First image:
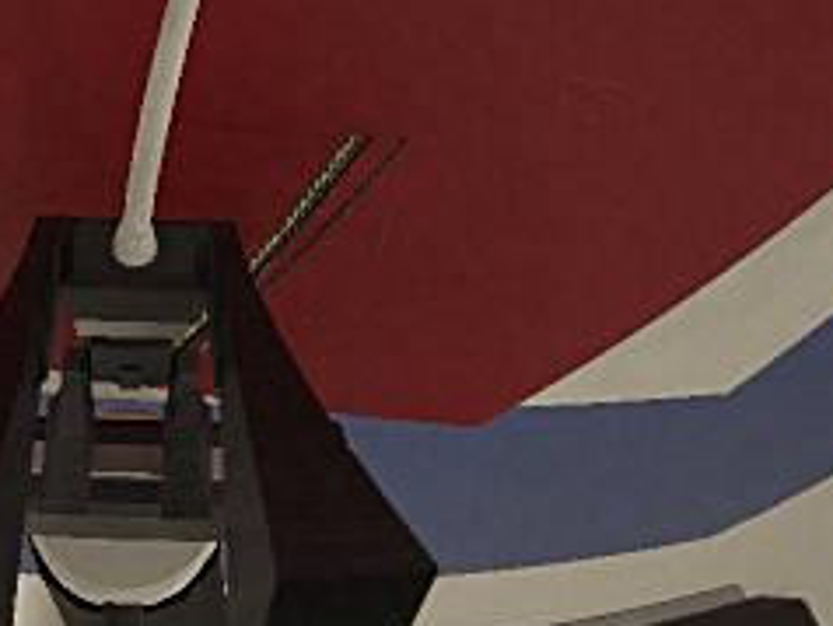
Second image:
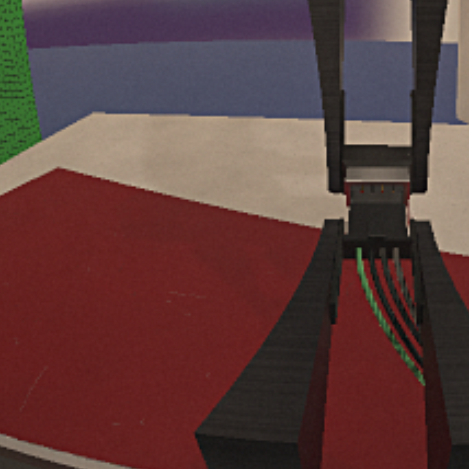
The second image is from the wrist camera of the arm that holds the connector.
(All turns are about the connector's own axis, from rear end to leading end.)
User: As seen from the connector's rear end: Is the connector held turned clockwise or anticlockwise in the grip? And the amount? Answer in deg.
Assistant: 0°

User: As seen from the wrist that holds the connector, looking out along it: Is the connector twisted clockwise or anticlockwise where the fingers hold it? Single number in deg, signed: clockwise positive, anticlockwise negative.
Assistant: 0

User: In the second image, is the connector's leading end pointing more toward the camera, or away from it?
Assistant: Away
